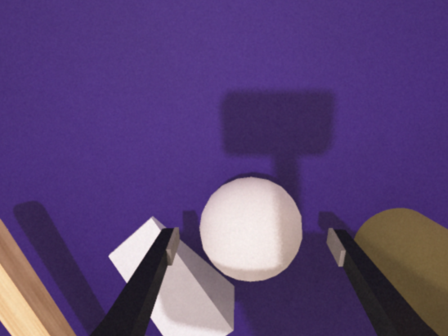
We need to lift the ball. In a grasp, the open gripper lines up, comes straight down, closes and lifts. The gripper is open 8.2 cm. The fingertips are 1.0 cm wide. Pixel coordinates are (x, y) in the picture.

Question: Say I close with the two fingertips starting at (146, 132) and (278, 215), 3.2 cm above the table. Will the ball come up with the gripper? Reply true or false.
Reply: false
